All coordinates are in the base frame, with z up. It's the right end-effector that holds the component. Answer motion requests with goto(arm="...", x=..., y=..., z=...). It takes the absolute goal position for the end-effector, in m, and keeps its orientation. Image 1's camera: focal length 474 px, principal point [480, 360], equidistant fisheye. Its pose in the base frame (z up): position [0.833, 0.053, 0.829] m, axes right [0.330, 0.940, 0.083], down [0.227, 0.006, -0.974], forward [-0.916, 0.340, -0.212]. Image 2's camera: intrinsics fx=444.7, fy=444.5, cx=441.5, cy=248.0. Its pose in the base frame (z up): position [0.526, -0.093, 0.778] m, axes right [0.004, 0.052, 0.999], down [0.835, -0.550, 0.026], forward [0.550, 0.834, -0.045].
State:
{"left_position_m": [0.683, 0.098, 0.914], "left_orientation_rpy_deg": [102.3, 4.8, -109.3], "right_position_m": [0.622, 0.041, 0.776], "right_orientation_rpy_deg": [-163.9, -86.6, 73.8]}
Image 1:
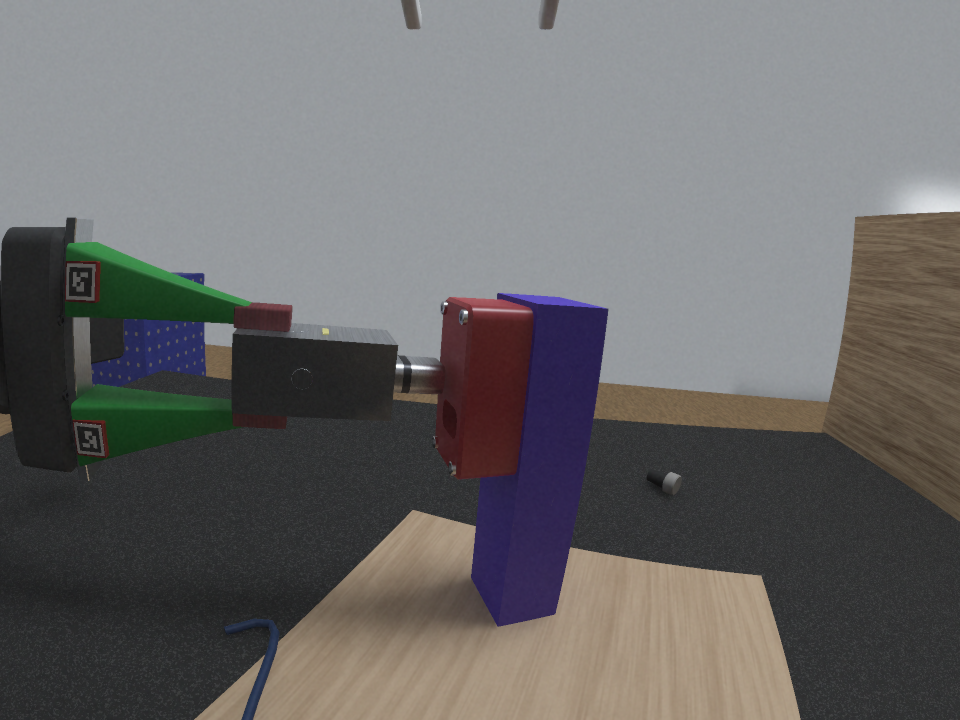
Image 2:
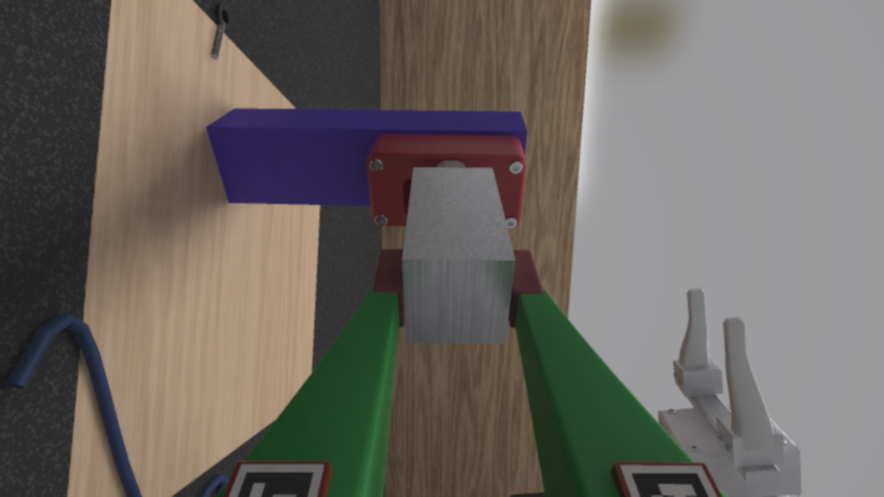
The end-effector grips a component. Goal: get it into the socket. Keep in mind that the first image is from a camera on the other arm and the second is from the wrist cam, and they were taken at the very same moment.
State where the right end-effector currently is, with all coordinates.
[0.622, 0.041, 0.776]
